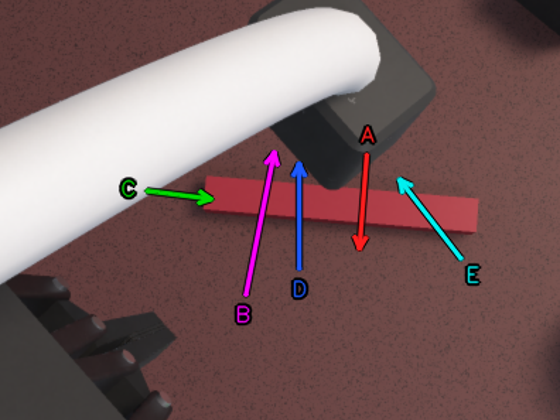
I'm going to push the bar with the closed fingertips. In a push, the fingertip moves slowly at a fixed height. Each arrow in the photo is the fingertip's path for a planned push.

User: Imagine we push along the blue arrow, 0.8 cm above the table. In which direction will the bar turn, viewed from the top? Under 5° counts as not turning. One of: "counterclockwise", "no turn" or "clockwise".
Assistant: clockwise
